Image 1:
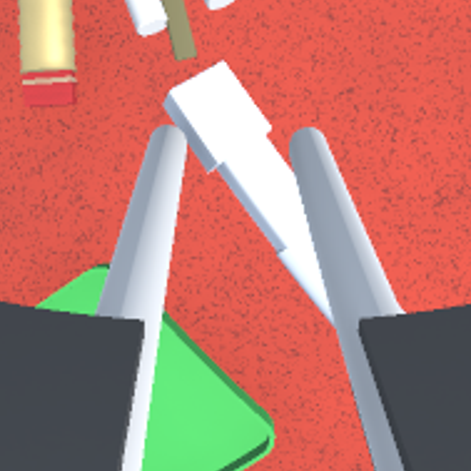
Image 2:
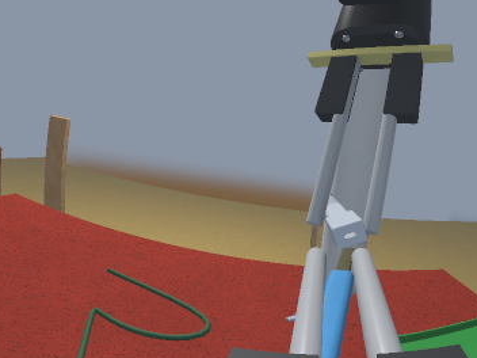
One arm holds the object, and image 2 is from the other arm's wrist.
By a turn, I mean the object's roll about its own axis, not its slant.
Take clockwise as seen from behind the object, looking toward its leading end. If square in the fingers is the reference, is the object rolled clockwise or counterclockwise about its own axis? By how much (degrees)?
clockwise, 16°
